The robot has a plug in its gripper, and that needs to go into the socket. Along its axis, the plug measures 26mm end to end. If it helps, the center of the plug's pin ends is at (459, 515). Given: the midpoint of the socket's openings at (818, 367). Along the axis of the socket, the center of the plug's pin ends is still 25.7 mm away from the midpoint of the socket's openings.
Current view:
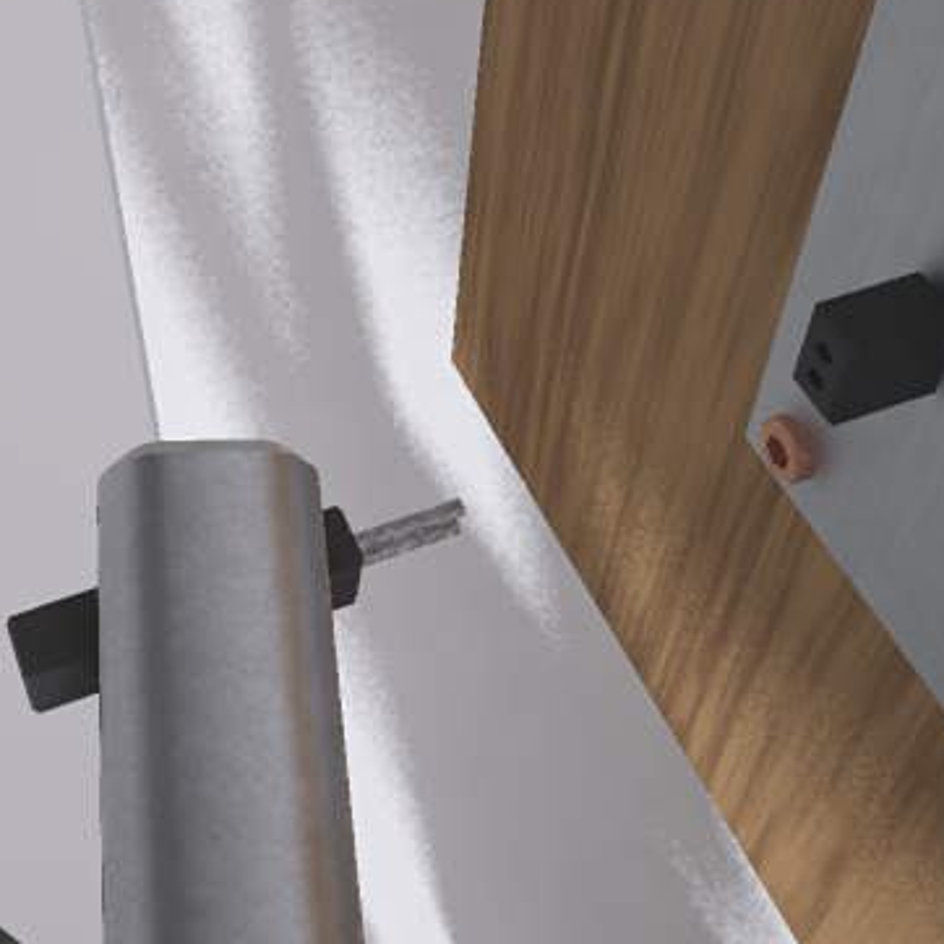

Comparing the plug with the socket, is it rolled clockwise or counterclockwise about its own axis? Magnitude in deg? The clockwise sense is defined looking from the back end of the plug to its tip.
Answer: clockwise, 10.5°
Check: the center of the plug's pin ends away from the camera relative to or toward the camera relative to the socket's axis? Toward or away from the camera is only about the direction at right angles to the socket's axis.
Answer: toward
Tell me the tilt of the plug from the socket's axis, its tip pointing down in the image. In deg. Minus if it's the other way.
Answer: -1.0
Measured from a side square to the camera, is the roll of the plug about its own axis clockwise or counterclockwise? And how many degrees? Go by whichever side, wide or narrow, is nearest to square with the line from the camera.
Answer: counterclockwise, 19.8°
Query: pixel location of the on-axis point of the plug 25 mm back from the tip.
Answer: (38, 661)
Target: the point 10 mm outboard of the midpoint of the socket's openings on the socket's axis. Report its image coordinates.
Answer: (672, 413)
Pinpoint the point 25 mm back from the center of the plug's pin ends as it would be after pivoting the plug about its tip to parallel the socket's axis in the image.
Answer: (35, 653)
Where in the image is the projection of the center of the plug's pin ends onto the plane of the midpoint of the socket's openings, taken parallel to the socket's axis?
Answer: (856, 387)
